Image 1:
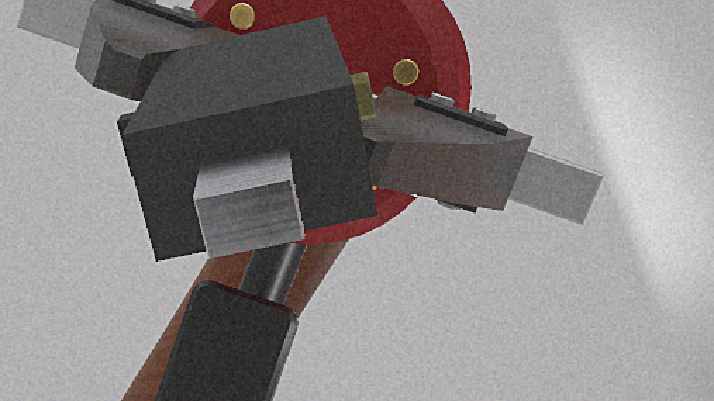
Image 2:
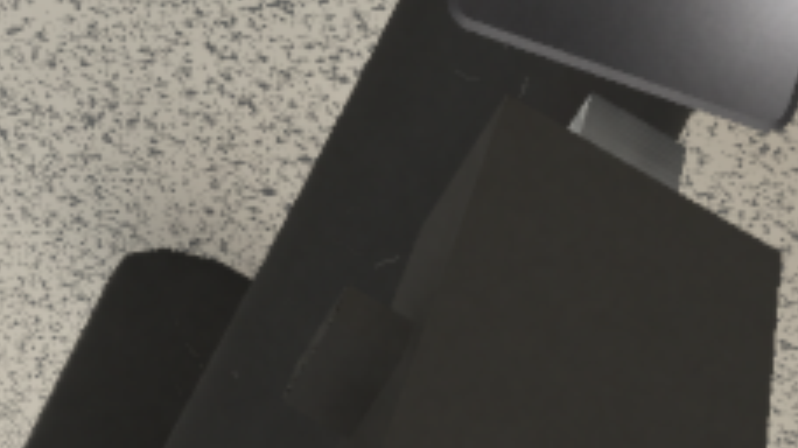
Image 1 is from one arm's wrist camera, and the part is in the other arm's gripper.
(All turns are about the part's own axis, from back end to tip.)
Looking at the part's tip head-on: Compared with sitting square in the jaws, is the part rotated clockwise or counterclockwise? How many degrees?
29° counterclockwise
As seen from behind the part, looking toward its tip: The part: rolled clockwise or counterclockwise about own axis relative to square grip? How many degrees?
29° clockwise
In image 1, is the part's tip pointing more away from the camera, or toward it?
Toward
